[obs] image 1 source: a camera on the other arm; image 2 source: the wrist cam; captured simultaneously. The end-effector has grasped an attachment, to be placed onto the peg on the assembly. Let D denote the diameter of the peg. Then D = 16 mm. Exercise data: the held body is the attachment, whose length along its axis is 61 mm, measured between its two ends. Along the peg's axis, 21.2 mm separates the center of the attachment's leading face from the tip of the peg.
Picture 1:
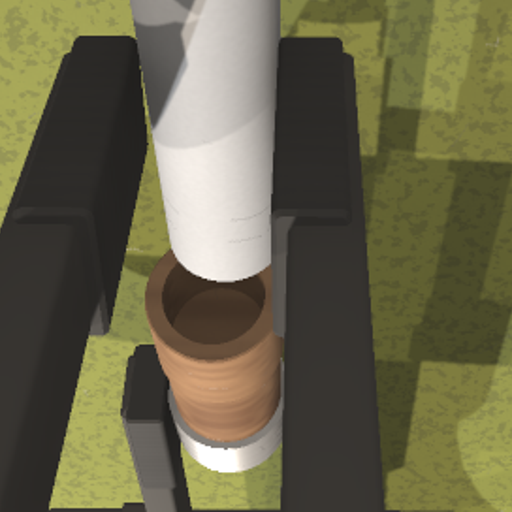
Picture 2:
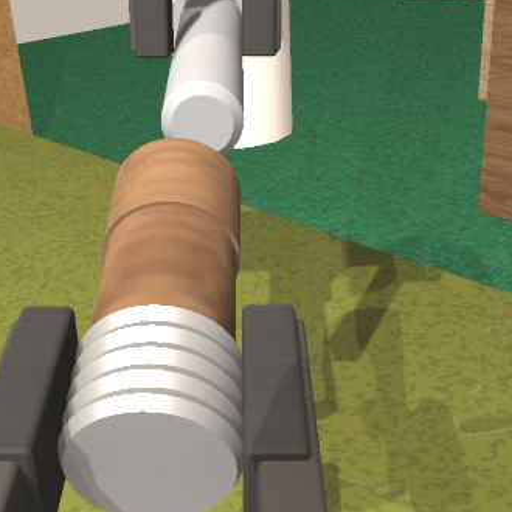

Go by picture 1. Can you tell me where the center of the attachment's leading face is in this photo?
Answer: (213, 294)
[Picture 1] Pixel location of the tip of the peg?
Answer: (228, 239)
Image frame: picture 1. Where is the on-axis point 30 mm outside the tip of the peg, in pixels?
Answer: (238, 342)
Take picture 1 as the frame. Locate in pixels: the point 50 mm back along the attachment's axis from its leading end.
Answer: (230, 398)
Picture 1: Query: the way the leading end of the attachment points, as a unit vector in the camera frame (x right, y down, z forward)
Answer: [0.00, -0.59, -0.81]
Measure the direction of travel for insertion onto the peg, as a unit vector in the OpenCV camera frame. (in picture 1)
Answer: [-0.01, -0.68, -0.73]
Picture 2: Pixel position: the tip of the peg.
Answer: (202, 125)
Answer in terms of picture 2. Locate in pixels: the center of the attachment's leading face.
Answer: (177, 193)
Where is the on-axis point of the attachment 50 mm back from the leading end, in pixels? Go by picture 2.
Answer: (156, 405)
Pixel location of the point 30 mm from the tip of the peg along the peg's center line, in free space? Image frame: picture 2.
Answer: (195, 196)
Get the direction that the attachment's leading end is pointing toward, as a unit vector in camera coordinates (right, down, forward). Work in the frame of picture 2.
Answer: [0.02, -0.68, 0.73]
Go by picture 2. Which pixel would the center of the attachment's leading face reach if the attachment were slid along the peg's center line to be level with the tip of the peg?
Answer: (184, 143)
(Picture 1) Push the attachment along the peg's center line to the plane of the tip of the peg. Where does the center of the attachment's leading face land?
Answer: (204, 217)
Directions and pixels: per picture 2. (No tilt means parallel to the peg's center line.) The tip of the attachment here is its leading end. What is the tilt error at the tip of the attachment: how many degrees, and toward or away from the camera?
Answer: 7° toward the camera
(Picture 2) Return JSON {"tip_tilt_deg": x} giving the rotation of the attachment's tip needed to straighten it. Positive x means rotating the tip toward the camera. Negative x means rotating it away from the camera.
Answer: {"tip_tilt_deg": -7}
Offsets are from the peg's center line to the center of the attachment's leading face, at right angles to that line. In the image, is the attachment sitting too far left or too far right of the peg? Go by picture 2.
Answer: Left
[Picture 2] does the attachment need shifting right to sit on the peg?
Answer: yes
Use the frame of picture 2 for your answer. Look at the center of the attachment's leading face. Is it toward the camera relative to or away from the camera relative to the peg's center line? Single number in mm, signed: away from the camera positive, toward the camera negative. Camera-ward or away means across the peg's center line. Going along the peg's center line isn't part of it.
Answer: 4.1
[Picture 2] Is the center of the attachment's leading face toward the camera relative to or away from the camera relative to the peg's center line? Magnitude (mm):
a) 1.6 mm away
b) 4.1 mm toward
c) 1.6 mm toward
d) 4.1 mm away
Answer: d
